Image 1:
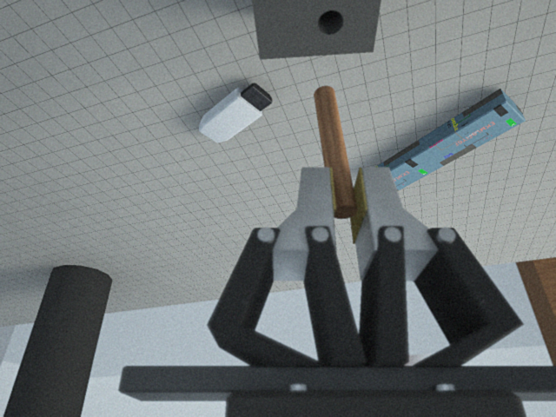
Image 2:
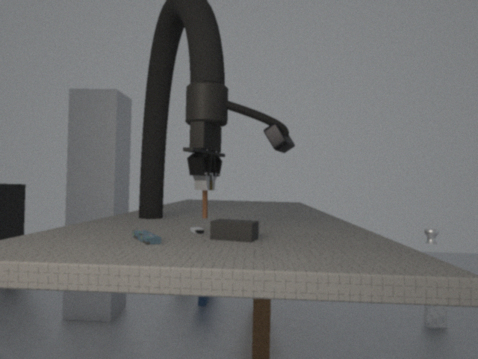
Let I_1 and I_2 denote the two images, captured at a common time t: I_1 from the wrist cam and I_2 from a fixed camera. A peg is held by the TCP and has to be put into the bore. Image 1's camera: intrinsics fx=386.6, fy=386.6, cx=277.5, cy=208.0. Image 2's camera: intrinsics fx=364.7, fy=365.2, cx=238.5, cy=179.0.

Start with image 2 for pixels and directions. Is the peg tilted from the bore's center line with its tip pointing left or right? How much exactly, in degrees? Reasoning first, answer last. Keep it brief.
Tip at (205, 218)
30 mm back along its center line: (205, 200)
If it were straight, that would be at (205, 200)
The difference has a component of 0.5 px left
At about 0.6 px/mm, that's 0.5 / 0.6 = 0.8 mm
Its tail end leans asin(0.8 / 30) = 2° that way, so its tip points right
Answer: 2 degrees right

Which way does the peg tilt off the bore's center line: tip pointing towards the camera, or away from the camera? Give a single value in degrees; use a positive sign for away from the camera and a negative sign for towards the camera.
3

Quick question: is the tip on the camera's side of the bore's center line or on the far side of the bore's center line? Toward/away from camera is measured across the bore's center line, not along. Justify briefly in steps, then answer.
Image 2: tip at (205, 218), bore at (221, 220)
Image 1: tip at (324, 94), bore at (330, 22)
Let g be the gap along the axis, d the offset away from image 2's camera, and s the offset to the right in image 2
s ≈ -27.1 mm
In image 2 it looks 3.1 mm out along the axis: 0.99 g + 0.1 d = 3.1
In image 1 it looks -6.2 mm across the axis (right is positive): -0.98 d - 0.22 s = -6.2
Solving: g = 1.9 mm, d = 12.4 mm
Answer: far side

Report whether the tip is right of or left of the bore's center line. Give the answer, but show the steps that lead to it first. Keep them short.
Tip at (205, 218), bore at (221, 220)
Gap along the axis ≈ 2.0 mm
Pushed straight in, it lands at (205, 219)
Its miss has a component of 16.4 px left
Scale that way ≈ 0.6 px/mm
Offset = 16.4 / 0.6 = 27.3 mm
Answer: left
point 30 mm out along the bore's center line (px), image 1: (337, 79)
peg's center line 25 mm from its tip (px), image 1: (332, 139)
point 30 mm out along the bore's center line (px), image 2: (221, 202)
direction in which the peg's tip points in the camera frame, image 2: [0.00, 1.00, 0.03]
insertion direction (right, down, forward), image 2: [-0.02, 1.00, -0.01]
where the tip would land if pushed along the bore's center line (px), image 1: (323, 90)

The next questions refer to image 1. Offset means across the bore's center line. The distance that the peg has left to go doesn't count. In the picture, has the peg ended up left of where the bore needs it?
Yes

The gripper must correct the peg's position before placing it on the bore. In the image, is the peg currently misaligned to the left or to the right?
To the left
